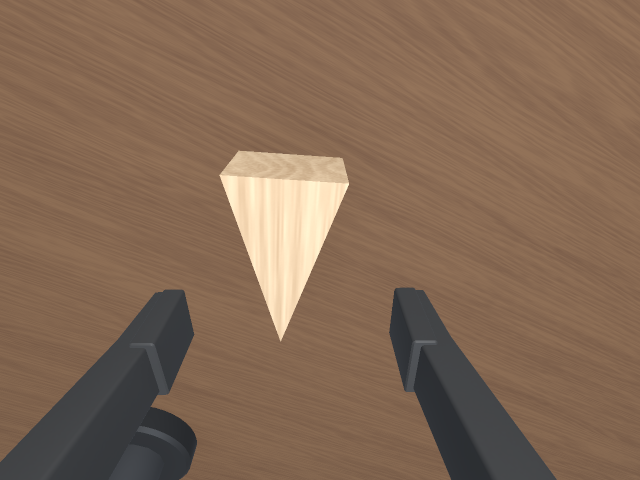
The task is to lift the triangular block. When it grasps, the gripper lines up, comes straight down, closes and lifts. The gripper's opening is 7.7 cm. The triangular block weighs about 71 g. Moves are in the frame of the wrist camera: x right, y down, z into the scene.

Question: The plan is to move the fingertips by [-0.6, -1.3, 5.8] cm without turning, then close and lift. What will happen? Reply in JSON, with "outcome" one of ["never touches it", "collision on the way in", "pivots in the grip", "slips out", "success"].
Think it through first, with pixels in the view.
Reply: Open fingertips: [218, 266] and [358, 265]
Their height above the table: 2.9 cm
Way in: clear.
The fingers overlap it by 1.4 cm from their tips.
Width at the pads: 3.0 cm
Once gripped, the pads press on it about 15° from head-on.
Weight: about 71 g
Center of mass: [286, 223], 2.2 cm horizontally from the middle of where it's gripped
The pads can hold that.
Answer: {"outcome": "success"}

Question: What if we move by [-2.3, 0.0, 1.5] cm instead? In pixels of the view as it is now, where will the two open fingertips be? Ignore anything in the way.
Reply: [149, 305] and [331, 304]

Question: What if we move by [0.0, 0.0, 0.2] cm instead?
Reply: [191, 312] and [390, 310]

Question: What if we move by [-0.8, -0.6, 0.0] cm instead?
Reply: [168, 298] and [370, 296]

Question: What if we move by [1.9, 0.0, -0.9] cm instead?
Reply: [233, 318] and [448, 316]

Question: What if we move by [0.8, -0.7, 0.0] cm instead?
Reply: [209, 295] and [411, 294]

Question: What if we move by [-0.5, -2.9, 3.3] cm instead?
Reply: [205, 238] and [366, 237]

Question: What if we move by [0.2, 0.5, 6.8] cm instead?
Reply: [237, 296] and [370, 295]
